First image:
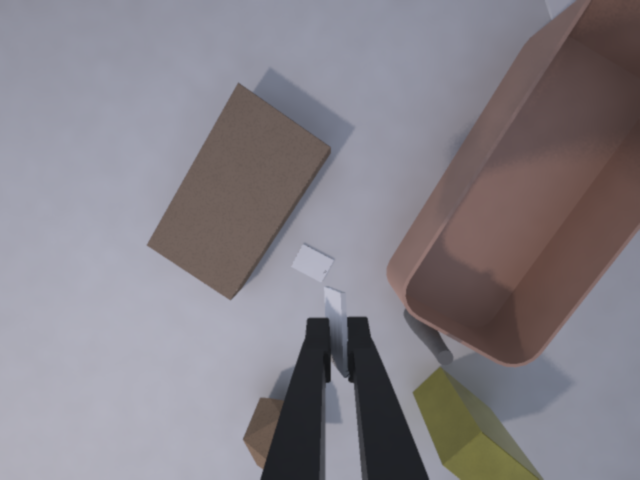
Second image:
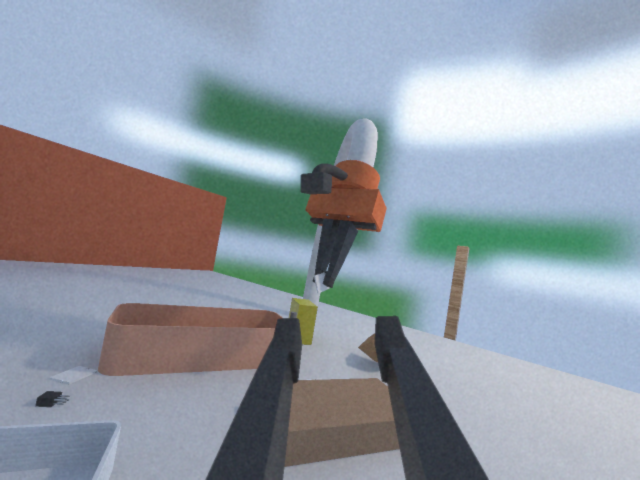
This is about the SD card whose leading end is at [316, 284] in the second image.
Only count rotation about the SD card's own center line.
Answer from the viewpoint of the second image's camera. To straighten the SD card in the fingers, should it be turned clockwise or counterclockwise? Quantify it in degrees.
Clockwise, 17°
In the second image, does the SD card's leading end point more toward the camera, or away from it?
Toward
